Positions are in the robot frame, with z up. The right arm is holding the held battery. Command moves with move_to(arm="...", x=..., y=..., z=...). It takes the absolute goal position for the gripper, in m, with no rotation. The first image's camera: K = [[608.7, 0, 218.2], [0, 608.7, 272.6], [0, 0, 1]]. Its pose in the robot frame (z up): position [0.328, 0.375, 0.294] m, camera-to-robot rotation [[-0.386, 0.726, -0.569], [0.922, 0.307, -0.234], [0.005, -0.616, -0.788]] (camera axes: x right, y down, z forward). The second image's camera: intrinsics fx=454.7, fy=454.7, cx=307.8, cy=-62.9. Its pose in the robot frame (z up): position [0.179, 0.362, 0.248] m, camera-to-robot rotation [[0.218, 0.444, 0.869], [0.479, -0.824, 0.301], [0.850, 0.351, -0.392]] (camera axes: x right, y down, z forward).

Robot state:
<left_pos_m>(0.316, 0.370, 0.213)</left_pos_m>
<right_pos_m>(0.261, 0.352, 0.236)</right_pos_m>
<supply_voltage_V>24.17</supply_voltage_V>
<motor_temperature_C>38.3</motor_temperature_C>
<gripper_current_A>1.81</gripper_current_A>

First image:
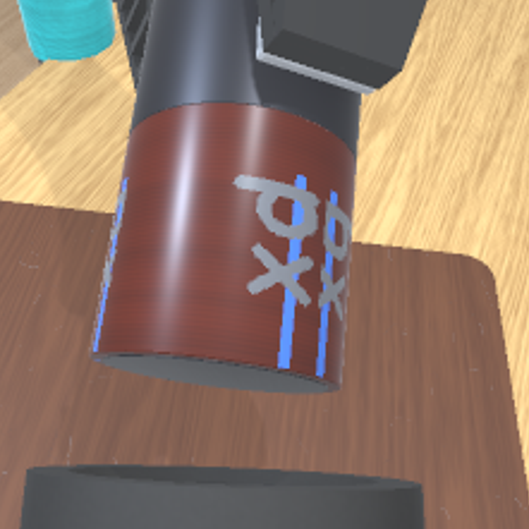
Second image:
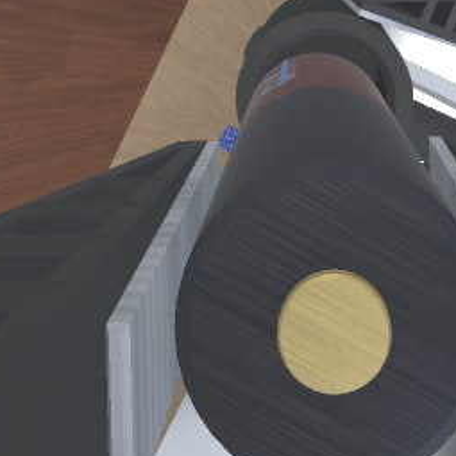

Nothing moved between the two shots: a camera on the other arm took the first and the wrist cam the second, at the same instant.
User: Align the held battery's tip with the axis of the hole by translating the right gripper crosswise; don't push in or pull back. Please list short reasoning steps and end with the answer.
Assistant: Now at (0.261, 0.352, 0.236)
Move by (0.000, 0.002, 0.001)
x: 0.261 + 0.000 = 0.261
y: 0.352 + 0.002 = 0.354
z: 0.236 + 0.001 = 0.237
Answer: move_to(arm="right", x=0.261, y=0.354, z=0.237)
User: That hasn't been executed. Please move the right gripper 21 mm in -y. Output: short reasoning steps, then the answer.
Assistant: Now at (0.261, 0.352, 0.236)
Move by (0.000, -0.021, 0.000)
x: 0.261 + 0.000 = 0.261
y: 0.352 - 0.021 = 0.331
z: 0.236 + 0.000 = 0.236
Answer: move_to(arm="right", x=0.261, y=0.331, z=0.236)
